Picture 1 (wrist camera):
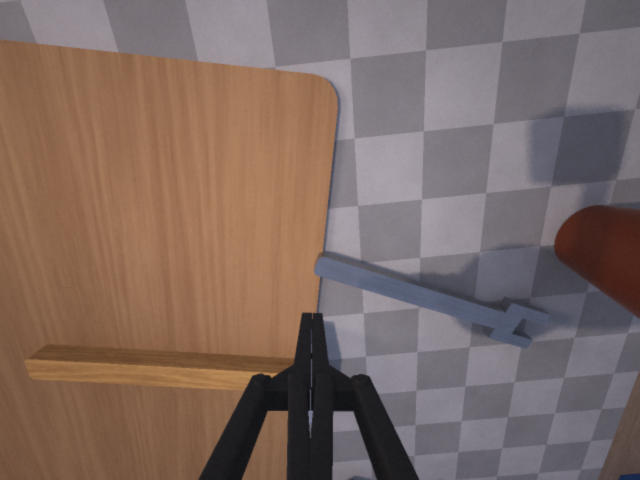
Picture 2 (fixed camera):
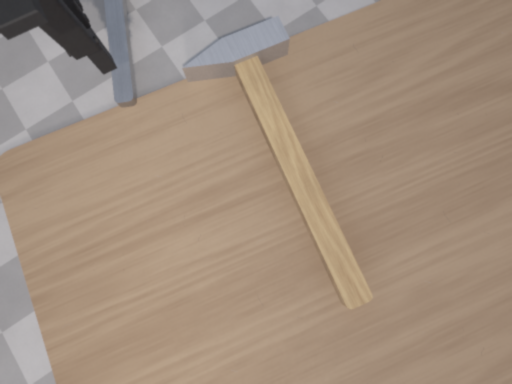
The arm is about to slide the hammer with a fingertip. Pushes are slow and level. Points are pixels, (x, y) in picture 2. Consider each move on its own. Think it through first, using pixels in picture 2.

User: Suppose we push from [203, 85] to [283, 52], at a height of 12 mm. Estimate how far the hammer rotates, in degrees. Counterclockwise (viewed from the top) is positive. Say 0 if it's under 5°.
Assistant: Center of mass: [251, 67]
Looking along the push, its line passes 1 mm left of the center of mass.
That leaves almost no lever to turn it.
Answer: 0

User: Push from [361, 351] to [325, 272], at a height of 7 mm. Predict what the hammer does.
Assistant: Center of mass: [251, 67]
Looking along the push, its line passes 15 mm left of the center of mass.
The fingertip meets that side 45° from head-on, so it slides along it, and the force ends up near the center of mass.
Answer: It slides along with almost no turn.
